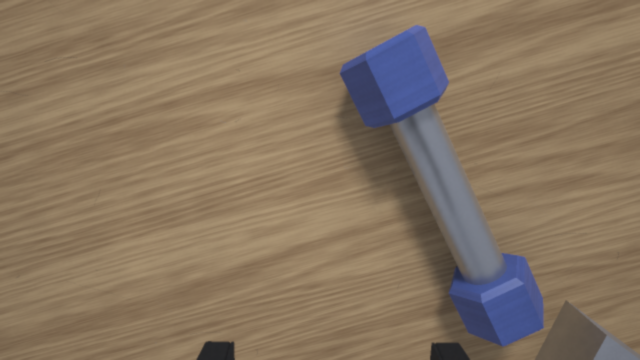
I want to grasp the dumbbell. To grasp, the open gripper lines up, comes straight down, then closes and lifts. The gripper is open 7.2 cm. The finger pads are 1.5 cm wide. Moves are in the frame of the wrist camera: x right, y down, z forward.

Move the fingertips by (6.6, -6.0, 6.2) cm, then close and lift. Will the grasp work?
No
